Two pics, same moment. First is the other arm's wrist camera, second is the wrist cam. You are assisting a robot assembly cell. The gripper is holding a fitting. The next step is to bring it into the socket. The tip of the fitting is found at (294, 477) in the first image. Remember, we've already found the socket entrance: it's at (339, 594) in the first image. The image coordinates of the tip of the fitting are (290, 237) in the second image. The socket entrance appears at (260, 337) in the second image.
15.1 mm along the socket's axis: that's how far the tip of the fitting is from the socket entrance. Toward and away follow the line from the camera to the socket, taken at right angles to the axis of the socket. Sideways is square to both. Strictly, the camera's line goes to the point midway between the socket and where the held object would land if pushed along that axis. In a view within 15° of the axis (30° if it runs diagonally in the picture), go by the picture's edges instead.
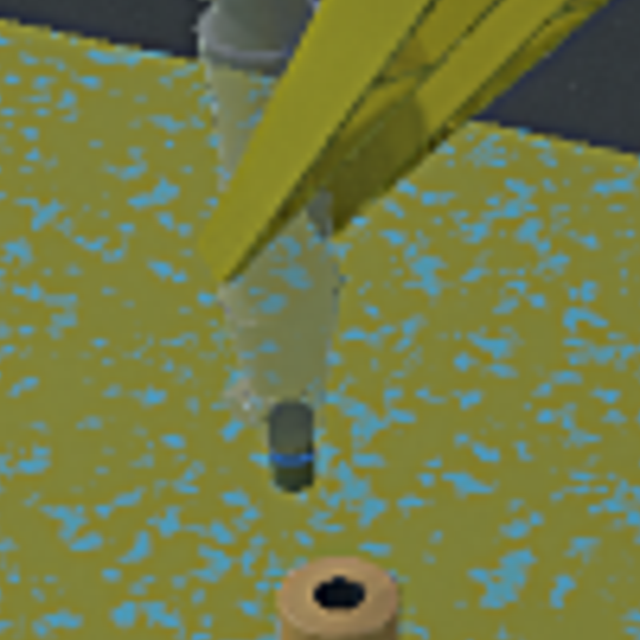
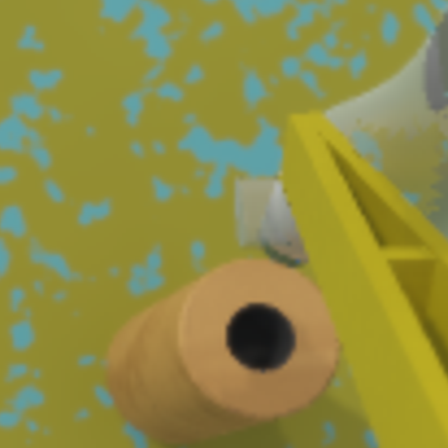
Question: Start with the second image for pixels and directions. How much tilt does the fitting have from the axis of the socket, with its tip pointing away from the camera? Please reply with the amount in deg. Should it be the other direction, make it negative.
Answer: 5

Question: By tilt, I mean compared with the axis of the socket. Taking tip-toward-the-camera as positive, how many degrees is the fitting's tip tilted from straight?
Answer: -5 degrees

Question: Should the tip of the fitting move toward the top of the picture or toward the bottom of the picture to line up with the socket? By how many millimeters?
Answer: down, 7.1 mm

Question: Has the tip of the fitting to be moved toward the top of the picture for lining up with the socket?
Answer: no
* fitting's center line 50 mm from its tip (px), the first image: (270, 121)
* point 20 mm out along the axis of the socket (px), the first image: (341, 468)
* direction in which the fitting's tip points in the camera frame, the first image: [0.02, 0.62, 0.79]
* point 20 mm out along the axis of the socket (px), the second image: (332, 306)
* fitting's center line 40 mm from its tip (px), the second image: (431, 150)
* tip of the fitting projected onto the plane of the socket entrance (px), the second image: (239, 265)
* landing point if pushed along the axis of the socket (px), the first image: (295, 571)
